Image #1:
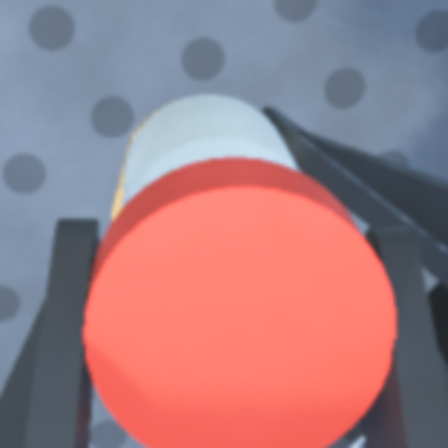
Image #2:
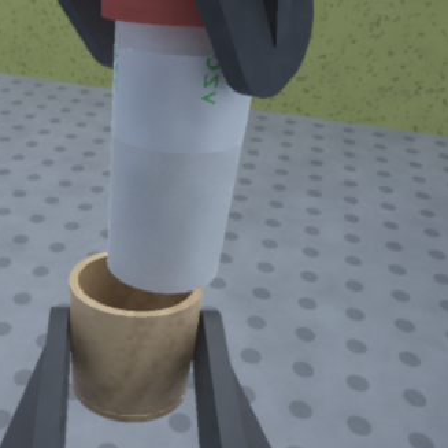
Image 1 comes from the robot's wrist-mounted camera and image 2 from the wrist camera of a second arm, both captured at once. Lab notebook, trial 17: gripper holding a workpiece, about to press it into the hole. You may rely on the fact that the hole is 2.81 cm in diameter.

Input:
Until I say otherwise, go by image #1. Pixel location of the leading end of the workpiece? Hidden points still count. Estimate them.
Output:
(206, 174)
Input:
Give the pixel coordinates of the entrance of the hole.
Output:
(207, 224)
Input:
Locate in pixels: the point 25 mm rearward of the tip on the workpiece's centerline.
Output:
(216, 220)
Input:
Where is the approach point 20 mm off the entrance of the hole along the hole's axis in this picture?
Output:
(210, 263)
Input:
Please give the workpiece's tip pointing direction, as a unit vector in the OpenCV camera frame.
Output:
[-0.02, -0.32, 0.95]
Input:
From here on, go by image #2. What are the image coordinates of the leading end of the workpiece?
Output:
(161, 266)
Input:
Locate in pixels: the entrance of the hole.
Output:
(135, 279)
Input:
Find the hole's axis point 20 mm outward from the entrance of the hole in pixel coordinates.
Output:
(141, 199)
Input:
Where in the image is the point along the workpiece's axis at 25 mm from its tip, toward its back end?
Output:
(172, 167)
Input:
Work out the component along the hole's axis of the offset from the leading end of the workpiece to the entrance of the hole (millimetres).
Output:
0.5
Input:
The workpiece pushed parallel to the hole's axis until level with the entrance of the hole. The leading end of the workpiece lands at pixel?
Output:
(161, 268)
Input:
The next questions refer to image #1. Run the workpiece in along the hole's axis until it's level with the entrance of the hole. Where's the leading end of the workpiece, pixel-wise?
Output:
(206, 174)
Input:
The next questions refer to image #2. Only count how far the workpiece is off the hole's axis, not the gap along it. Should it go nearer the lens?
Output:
Yes
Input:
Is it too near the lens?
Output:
No
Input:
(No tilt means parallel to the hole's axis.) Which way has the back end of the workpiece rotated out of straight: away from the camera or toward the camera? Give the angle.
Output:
Toward the camera, 2°
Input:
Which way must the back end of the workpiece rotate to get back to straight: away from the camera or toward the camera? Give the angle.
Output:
Away from the camera, 2°
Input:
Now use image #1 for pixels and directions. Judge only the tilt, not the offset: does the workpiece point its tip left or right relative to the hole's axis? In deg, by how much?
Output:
1° left
